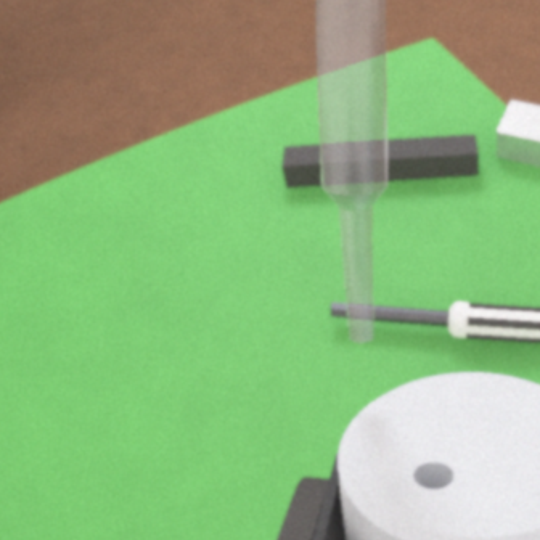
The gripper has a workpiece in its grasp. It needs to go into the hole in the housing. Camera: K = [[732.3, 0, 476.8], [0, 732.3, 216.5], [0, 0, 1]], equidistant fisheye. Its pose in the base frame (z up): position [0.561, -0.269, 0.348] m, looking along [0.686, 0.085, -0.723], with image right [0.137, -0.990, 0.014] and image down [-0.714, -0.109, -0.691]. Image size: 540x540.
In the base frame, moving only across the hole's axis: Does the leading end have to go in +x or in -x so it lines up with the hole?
-x
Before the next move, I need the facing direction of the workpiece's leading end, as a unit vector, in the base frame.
[-0.44, -0.05, -0.90]
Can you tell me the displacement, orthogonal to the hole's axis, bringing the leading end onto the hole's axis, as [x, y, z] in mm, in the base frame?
[-15.3, -13.9, 7.1]
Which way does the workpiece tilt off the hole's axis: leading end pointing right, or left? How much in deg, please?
Right, 0.5 degrees
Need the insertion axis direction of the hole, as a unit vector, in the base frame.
[-0.40, -0.03, -0.92]
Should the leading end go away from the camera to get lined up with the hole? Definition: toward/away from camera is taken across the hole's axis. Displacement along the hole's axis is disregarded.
No
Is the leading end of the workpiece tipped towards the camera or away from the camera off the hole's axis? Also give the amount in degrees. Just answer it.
Towards, 2.8 degrees
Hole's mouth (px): (433, 475)
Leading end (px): (361, 336)
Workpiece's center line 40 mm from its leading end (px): (351, 67)
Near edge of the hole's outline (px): (435, 489)
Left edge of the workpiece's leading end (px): (349, 336)
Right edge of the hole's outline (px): (454, 474)
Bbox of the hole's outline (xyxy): [413, 461, 454, 489]
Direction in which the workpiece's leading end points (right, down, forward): [-0.02, 0.94, 0.34]
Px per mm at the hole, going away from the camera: 5.0
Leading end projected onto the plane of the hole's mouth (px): (364, 391)
